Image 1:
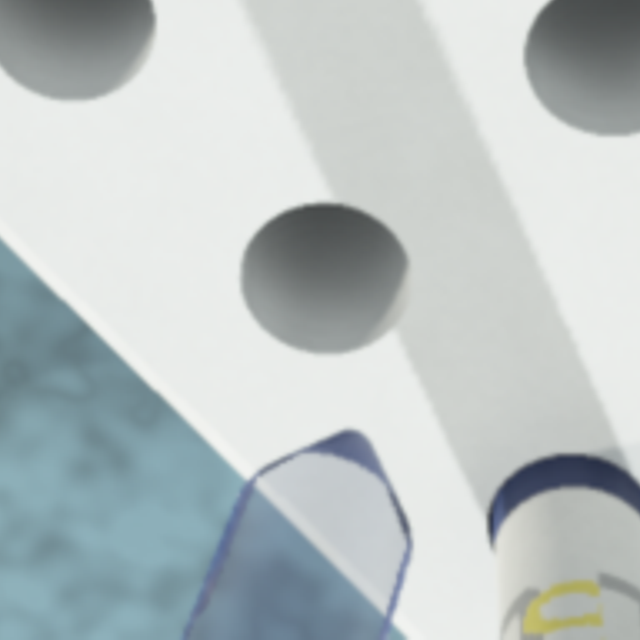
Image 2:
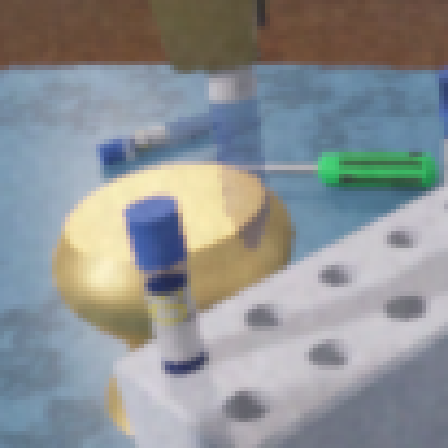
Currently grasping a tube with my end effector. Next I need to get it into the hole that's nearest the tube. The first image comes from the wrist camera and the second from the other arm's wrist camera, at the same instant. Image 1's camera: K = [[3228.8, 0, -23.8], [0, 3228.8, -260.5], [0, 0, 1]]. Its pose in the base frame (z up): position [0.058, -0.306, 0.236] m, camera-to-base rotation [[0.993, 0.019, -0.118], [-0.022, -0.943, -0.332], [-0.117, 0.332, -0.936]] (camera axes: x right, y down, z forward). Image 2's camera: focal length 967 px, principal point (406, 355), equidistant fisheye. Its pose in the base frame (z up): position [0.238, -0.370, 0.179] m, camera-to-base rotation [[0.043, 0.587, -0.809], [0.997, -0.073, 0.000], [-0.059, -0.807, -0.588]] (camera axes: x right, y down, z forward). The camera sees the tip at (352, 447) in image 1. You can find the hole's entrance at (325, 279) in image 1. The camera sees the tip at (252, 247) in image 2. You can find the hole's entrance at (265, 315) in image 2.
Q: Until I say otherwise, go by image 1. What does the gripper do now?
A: Swing the tube's rear end 10° right, pivoting on its tip. Shift the tube 2 mm left. Then push it straight in.
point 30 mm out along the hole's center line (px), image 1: (316, 562)
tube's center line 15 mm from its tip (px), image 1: (298, 601)
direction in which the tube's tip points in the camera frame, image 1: [0.29, -0.33, 0.90]
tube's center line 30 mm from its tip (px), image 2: (235, 110)
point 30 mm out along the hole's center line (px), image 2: (246, 196)
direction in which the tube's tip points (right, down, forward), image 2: [0.07, 0.90, 0.44]
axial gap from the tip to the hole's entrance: 19 mm
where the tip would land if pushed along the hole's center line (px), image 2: (264, 320)
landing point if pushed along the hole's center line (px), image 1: (354, 281)
